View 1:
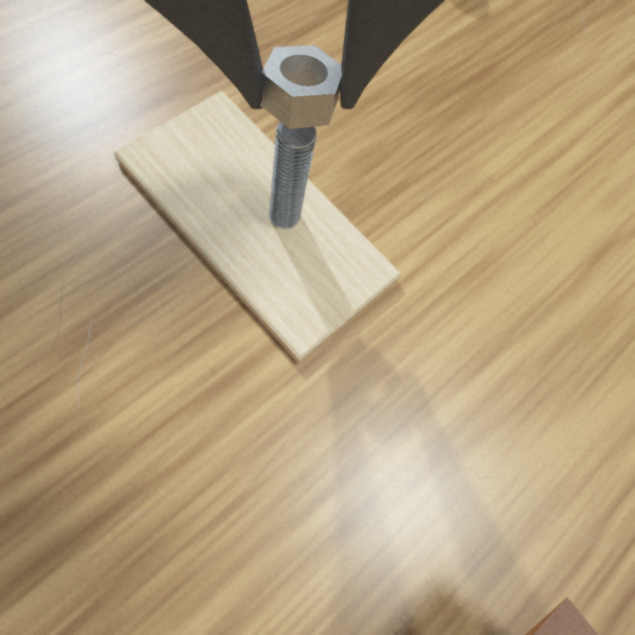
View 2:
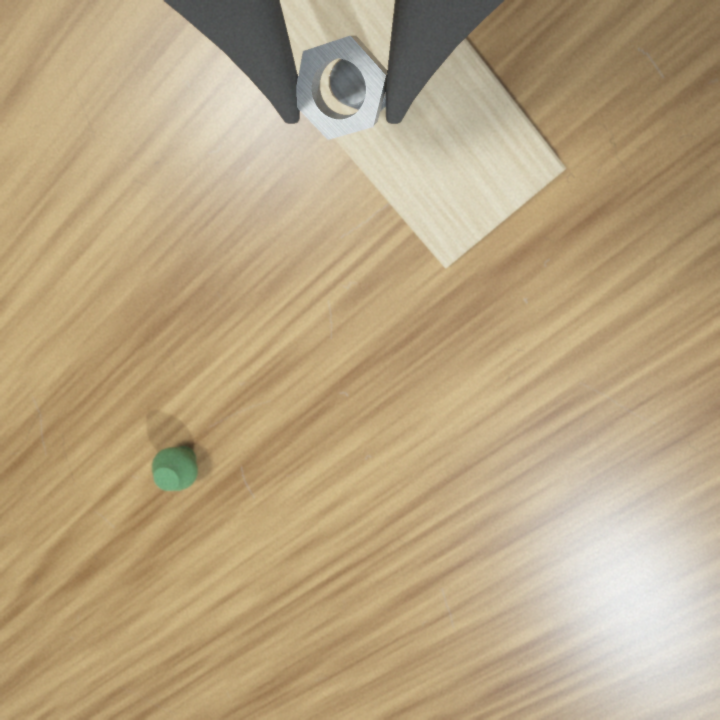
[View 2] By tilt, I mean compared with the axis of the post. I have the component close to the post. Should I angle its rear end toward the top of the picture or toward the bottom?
Top

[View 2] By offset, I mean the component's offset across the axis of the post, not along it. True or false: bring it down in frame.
False

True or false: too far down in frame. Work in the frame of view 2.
True

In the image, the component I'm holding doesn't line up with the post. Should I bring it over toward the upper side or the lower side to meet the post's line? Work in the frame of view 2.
upper
